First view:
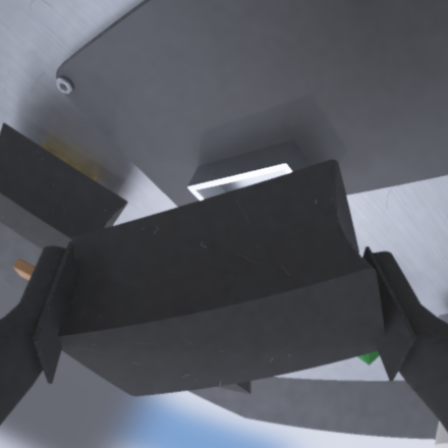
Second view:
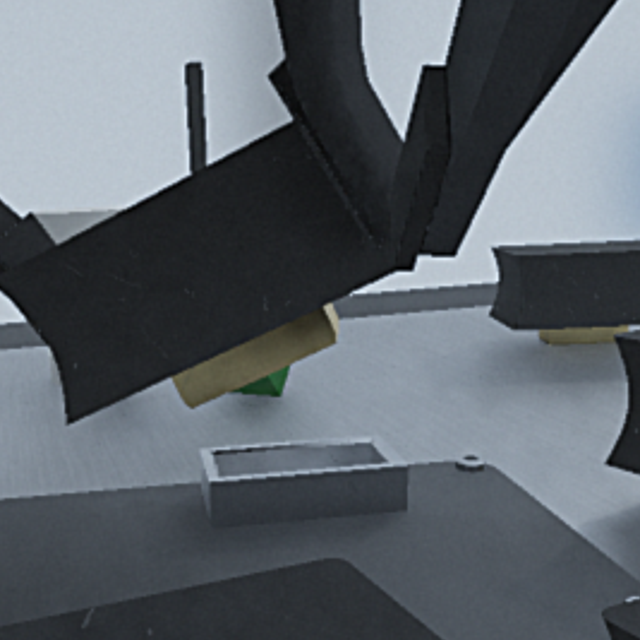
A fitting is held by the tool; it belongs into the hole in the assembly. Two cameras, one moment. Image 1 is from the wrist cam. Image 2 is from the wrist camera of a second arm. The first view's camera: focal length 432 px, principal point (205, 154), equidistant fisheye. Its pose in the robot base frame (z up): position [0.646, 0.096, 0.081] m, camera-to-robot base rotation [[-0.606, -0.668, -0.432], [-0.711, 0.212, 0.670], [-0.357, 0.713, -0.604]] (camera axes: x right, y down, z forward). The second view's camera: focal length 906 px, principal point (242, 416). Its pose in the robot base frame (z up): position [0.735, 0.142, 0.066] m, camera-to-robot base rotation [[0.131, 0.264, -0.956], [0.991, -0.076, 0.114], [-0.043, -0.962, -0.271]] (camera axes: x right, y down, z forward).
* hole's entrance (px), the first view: (251, 198)
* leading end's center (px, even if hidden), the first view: (219, 224)
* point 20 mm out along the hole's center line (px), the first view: (227, 257)
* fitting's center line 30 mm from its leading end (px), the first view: (224, 343)
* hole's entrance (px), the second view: (299, 456)
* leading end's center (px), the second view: (266, 369)
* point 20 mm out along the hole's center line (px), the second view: (296, 350)
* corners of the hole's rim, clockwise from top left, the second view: (213, 451), (370, 438), (391, 461), (221, 476)
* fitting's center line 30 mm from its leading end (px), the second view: (182, 200)
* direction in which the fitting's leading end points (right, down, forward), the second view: [0.44, 0.87, 0.20]
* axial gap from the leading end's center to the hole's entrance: 19.9 mm
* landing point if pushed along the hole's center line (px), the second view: (270, 484)
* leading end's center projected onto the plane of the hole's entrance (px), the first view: (245, 161)
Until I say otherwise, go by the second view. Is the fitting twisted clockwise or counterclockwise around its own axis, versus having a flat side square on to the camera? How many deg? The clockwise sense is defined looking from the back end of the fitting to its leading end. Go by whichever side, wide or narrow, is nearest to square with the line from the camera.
clockwise, 12 degrees
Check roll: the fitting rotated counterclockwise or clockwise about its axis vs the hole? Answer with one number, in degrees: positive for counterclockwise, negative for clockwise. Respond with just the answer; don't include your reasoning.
-16
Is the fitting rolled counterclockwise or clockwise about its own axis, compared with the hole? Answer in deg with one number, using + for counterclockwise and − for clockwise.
-16
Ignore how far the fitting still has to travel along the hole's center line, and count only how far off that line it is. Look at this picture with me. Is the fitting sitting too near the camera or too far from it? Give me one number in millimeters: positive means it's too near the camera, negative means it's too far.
+14.3 mm
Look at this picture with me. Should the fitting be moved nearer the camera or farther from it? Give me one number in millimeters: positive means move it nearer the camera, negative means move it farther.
-14.3 mm
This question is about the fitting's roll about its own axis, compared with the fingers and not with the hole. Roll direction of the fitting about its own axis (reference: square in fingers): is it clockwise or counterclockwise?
counterclockwise
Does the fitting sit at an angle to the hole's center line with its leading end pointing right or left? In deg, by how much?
right, 24 degrees
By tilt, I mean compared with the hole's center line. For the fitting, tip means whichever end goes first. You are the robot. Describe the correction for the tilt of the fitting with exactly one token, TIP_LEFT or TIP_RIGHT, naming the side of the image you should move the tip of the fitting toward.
TIP_LEFT
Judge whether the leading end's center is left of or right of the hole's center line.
left
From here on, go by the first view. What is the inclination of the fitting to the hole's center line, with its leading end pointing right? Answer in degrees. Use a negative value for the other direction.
-19
